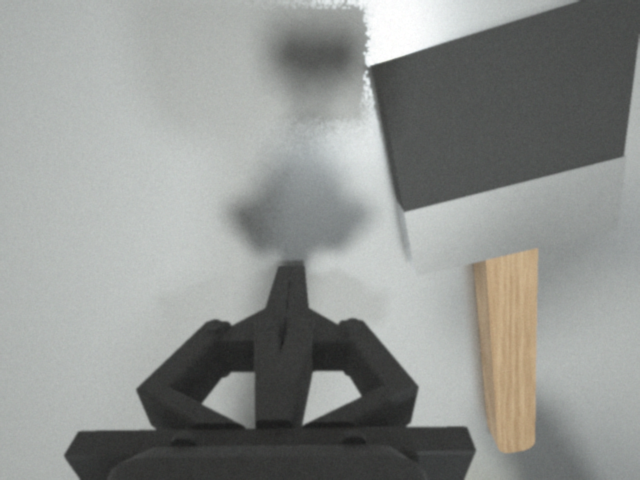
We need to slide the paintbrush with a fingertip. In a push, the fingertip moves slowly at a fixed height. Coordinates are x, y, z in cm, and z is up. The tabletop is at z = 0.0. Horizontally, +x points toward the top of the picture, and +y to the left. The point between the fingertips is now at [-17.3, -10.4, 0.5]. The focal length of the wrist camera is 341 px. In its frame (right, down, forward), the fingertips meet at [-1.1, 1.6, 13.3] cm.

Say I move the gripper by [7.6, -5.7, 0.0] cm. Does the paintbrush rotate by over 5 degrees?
Yes

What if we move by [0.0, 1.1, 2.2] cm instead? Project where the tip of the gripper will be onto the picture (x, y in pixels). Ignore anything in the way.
[254, 316]

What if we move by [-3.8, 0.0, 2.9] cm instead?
[291, 411]

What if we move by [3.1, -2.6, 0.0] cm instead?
[362, 204]
